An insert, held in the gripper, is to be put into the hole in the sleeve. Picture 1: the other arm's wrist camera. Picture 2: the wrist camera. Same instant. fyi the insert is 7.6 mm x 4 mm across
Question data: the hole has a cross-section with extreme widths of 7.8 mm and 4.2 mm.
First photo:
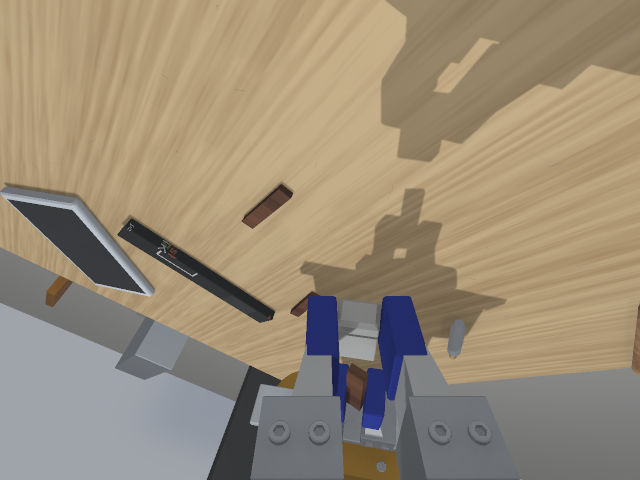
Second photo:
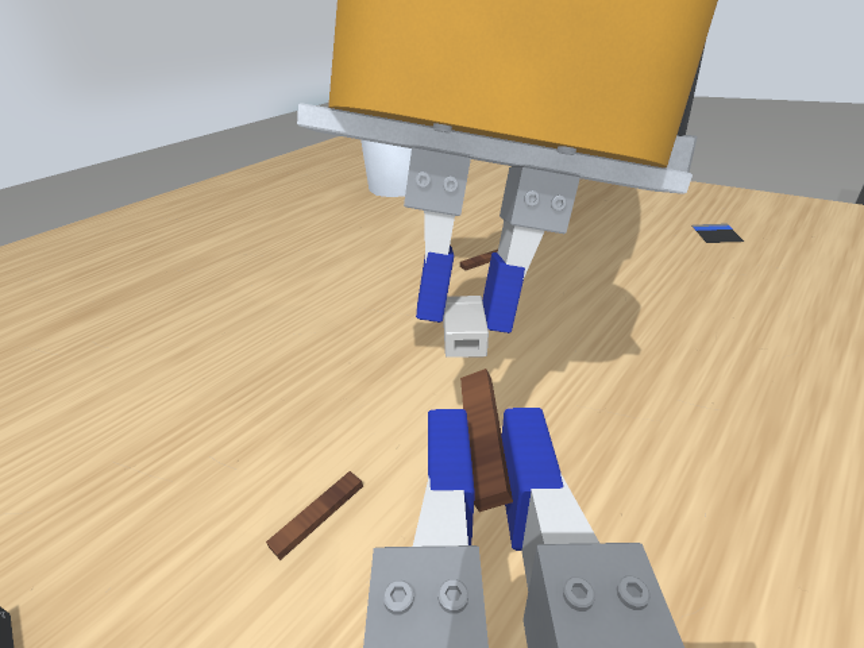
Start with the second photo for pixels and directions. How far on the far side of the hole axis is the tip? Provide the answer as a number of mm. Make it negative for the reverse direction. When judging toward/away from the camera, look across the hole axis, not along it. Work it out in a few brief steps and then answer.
The second photo: tip at (476, 378), hole at (466, 345)
The first photo: tip at (357, 372), hole at (356, 345)
Let g be the gap along the axis, d the offset away from the second photo's camera, and s the offset to the right in the second photo
s ≈ 1.5 mm
In the second photo it looks 9.3 mm out along the axis: 0.58 g + 0.81 d - 0.01 s = 9.3
In the first photo it looks 9.9 mm out along the axis: 0.42 g - 0.9 d + 0.16 s = 9.9
Solving: g = 18.8 mm, d = -2.0 mm
Final answer: -2.0
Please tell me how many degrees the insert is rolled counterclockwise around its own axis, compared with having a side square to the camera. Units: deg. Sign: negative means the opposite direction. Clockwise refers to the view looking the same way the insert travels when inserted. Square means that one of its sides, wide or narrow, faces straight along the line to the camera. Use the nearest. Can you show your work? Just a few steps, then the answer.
Across its tip, its midline runs from (463, 382) to (489, 373)
Square to the camera, that would run from (462, 379) to (489, 376)
So it's rolled about 17° counterclockwise
Final answer: 17
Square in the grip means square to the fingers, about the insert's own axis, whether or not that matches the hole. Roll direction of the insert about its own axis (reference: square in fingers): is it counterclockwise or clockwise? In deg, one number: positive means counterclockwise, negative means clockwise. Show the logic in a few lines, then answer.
Across its tip, its midline runs from (463, 382) to (489, 373)
Square in the fingers, that would run from (462, 378) to (489, 377)
So it's rolled about 25° counterclockwise
Final answer: 25
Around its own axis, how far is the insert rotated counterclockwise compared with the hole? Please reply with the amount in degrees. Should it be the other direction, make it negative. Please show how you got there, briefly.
Across its tip, its midline runs from (463, 382) to (489, 373)
Matched to the hole, that would run from (462, 378) to (489, 377)
So it's rolled about 25° counterclockwise
Final answer: 25
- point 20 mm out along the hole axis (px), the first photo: (355, 367)
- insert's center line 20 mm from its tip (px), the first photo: (356, 389)
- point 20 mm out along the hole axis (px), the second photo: (471, 387)
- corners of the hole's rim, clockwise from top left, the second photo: (454, 340), (479, 339), (479, 350), (453, 351)
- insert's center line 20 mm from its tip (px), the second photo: (483, 431)
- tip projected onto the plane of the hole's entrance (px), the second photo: (470, 339)
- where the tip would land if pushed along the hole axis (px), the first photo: (359, 352)
